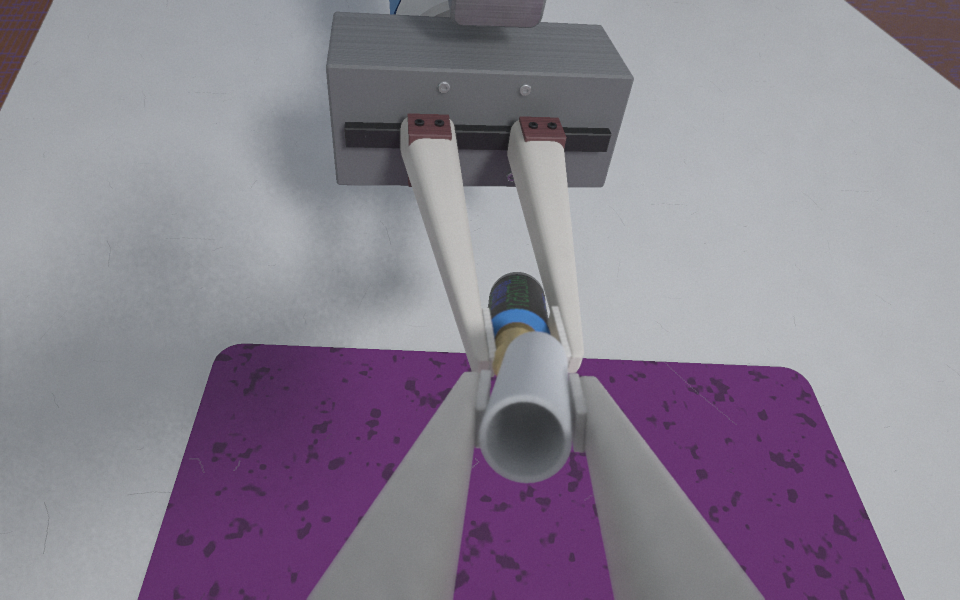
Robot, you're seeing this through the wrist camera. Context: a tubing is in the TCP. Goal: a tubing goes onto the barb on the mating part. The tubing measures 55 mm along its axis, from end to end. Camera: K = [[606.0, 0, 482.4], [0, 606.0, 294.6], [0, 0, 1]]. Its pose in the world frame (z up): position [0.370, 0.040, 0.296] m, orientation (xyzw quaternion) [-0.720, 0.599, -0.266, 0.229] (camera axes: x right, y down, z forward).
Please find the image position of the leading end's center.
[535, 361]

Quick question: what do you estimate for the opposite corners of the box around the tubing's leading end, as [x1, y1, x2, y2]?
[504, 331, 567, 391]

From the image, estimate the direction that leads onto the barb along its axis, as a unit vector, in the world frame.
[0.83, 0.00, -0.56]

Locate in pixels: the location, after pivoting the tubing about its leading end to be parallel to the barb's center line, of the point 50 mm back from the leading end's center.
[542, 452]

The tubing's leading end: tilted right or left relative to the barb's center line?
Right

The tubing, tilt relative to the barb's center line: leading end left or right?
Right

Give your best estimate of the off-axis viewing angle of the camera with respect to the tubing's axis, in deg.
15 degrees

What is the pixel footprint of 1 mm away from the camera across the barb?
3.4

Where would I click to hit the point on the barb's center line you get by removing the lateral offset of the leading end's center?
[516, 372]

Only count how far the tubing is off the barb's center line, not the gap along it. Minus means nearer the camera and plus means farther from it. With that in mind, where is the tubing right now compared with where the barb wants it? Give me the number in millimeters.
-3 mm

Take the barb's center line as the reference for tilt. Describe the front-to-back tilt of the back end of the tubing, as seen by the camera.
Leaning toward the camera

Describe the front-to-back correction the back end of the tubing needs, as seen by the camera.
Leaning away from the camera

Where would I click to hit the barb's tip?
[516, 370]

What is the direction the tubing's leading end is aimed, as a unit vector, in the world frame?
[0.78, -0.08, -0.63]

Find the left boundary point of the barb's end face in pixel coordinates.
[496, 371]

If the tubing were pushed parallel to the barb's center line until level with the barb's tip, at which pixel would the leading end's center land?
[535, 359]

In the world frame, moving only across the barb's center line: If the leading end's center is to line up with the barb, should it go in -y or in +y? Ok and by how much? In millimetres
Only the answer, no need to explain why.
+y, 4 mm

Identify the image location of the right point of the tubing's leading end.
[567, 361]

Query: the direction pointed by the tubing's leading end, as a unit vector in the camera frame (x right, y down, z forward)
[0.12, -0.16, 0.98]
